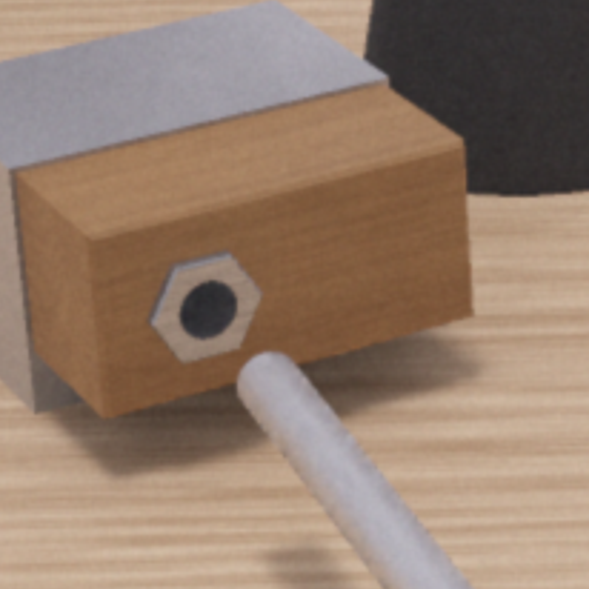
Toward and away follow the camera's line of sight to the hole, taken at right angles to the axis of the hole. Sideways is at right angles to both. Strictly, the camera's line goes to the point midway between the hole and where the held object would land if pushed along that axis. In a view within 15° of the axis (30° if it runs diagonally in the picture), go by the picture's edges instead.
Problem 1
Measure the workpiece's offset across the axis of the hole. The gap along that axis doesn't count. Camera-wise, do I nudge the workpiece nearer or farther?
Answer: farther
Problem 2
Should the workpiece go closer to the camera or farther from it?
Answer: Farther
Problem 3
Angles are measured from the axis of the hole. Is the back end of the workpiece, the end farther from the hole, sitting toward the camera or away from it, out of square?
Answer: Toward the camera
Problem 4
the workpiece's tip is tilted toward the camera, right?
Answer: no
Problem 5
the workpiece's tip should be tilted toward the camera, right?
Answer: yes
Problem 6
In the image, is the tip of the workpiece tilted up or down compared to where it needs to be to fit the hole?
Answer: up
